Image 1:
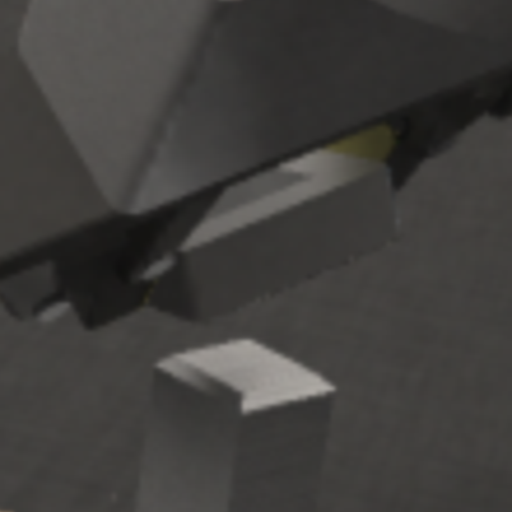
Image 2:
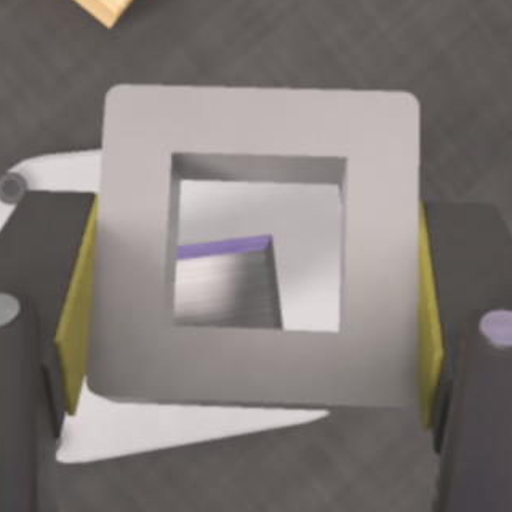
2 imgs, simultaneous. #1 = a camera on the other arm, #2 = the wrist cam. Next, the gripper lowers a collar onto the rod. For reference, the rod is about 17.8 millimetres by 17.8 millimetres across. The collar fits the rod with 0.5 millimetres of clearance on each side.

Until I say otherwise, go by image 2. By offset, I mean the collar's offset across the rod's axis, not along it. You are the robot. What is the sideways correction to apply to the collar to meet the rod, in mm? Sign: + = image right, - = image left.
-1.7 mm
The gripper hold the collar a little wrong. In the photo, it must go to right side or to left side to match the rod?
Left side
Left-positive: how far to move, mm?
1.7 mm
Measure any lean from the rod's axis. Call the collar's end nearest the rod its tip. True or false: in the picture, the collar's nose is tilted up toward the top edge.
False
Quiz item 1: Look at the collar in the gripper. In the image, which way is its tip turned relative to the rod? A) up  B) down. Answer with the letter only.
B
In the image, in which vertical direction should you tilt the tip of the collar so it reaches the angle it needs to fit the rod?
Up
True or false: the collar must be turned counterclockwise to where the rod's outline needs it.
True
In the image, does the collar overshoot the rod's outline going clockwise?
Yes.
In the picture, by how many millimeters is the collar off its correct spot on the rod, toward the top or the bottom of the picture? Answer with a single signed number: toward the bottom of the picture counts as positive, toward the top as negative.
-6.6 mm
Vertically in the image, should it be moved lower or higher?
Lower
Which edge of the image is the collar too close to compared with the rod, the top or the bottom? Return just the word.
top
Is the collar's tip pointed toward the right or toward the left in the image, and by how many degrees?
Toward the right, 16.6°
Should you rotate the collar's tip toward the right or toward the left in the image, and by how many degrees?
Toward the left, 16.6°
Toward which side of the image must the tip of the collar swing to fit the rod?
Left
